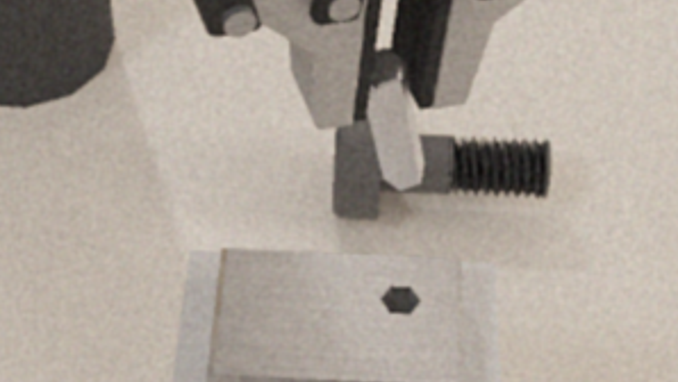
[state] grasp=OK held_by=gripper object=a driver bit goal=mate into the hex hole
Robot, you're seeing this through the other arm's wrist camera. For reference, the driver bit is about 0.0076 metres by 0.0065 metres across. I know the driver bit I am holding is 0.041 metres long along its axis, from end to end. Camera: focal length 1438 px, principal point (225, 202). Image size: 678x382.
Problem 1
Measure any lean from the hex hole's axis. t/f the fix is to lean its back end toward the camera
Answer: false

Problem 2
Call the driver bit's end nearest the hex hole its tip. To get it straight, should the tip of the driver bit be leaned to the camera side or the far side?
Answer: Lean it 21° to the camera side.

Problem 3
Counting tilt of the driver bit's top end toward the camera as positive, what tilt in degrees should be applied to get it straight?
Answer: -21°

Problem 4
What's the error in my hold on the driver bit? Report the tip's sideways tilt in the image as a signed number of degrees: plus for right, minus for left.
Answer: 7°

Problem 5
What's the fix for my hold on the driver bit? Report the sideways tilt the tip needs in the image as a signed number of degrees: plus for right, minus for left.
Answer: -7°

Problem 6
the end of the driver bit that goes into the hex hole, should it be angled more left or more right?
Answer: left

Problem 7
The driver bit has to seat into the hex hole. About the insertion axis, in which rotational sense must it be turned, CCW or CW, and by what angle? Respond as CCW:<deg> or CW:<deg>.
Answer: CW:20

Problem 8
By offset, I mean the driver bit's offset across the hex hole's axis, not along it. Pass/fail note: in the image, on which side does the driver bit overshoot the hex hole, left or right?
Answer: Left

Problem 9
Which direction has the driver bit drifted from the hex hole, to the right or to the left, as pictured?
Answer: It has drifted to the left.

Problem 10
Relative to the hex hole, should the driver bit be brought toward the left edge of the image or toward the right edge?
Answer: It should be brought toward the right edge.
